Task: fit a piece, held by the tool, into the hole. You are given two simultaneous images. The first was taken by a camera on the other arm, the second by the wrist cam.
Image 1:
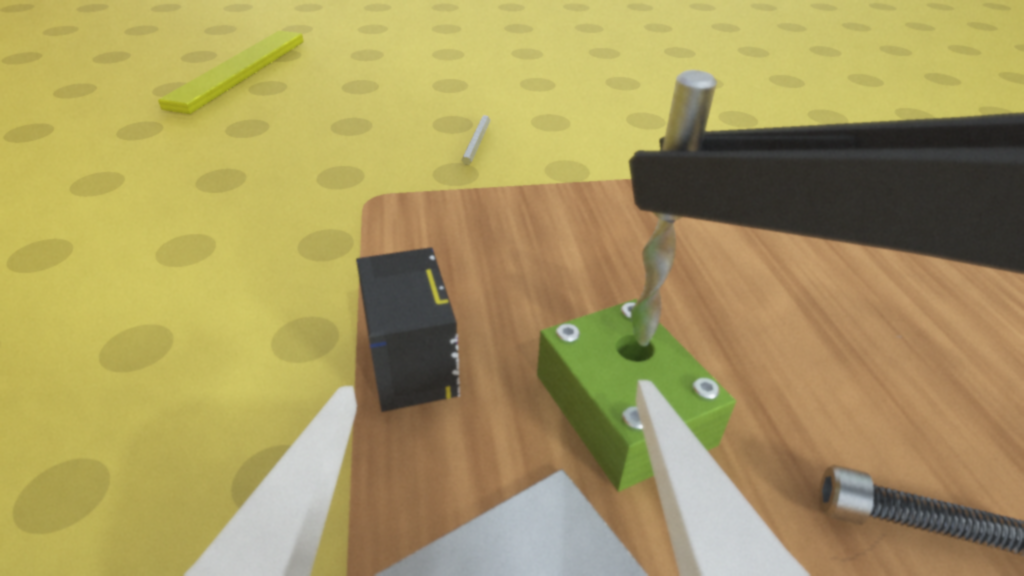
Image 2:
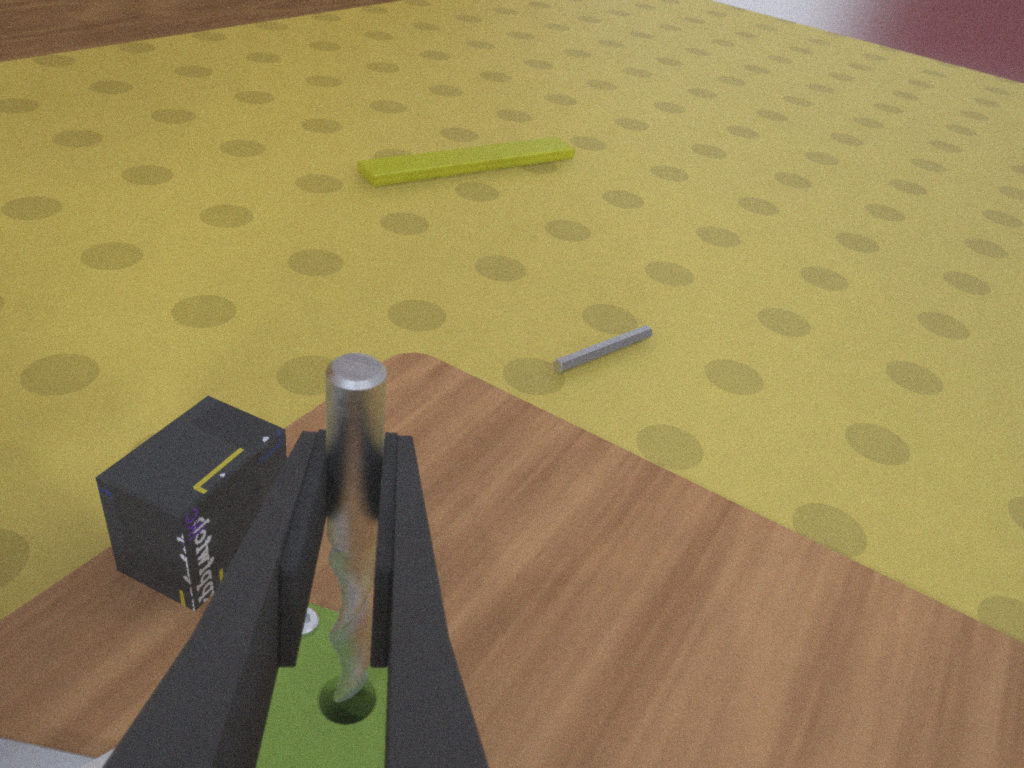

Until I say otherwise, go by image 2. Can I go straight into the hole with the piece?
Yes. It's lined up and straight, so push it straight in.
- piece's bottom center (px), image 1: (640, 335)
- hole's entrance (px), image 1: (634, 347)
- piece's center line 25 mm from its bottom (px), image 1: (657, 260)
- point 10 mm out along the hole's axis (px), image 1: (640, 319)
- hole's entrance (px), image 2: (347, 697)
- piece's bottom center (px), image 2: (350, 686)
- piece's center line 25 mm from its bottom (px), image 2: (352, 594)
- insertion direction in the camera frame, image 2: [-0.13, 0.80, 0.59]
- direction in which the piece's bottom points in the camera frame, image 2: [-0.13, 0.80, 0.59]
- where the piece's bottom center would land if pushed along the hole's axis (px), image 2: (350, 700)
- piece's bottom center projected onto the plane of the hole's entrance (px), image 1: (638, 347)
